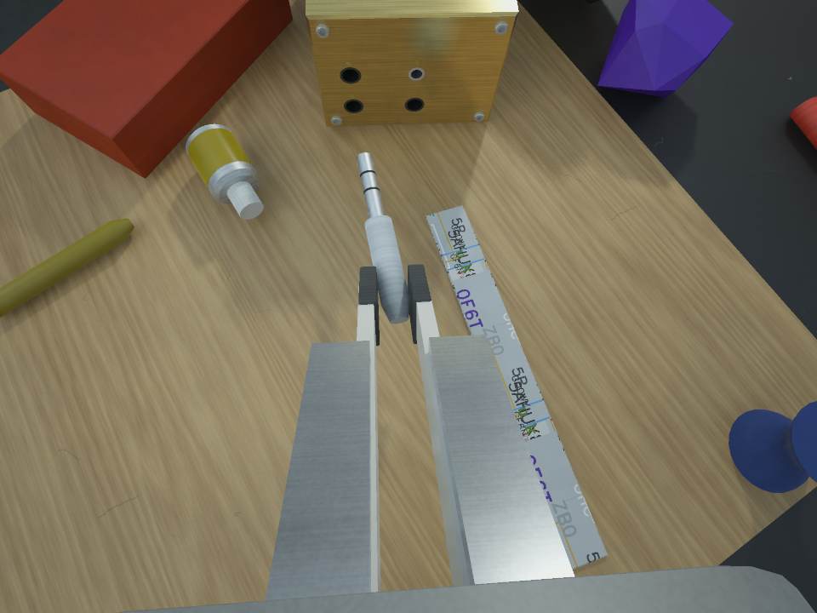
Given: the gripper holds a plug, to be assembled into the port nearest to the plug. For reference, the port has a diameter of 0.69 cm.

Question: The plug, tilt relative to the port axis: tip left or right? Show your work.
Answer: Tip at x=363, y=155
50 mm back along its center line: x=388, y=270
If it were straight, that would be at x=368, y=273
The difference has a component of 20.5 px right
At about 2.77 px/mm, that's 20.5 / 2.77 = 7.4 mm
Its tail end leans asin(7.4 / 50) = 9° that way, so its tip points left
Final answer: Left

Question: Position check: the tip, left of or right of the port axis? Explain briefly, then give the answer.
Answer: Tip at x=363, y=155, port at x=350, y=75
Gap along the axis ≈ 39.6 mm
Pushed straight in, it lands at x=360, y=75
Its miss has a component of 10.2 px right
Scale that way ≈ 2.4 px/mm
Offset = 10.2 / 2.4 = 4.2 mm
Final answer: Right

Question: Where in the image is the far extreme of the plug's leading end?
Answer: x=363, y=159

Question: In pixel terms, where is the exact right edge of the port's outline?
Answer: x=358, y=75

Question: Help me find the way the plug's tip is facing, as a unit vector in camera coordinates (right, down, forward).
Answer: [-0.21, -0.93, 0.31]
